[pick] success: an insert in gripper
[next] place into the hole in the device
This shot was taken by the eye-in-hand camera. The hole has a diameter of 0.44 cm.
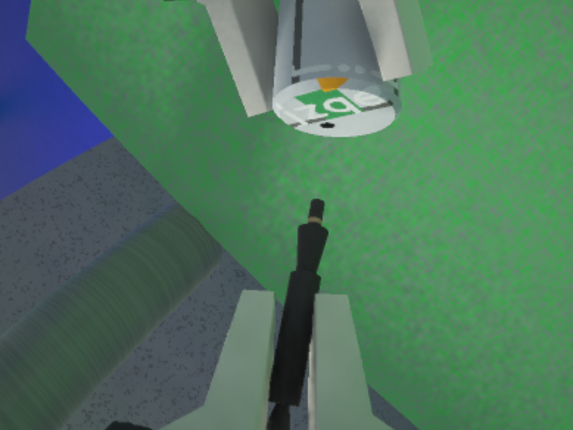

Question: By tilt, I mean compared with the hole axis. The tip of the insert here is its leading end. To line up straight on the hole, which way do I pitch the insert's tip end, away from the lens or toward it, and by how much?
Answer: Toward the lens, 16°

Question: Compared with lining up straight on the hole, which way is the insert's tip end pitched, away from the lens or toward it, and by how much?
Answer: Away from the lens, 16°

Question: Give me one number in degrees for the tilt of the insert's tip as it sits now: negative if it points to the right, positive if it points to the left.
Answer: -6°

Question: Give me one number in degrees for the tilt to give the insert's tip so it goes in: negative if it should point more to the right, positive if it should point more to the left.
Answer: +6°

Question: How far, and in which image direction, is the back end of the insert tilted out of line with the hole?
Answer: 6° to the left

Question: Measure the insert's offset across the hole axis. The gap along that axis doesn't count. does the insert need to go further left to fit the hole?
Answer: no
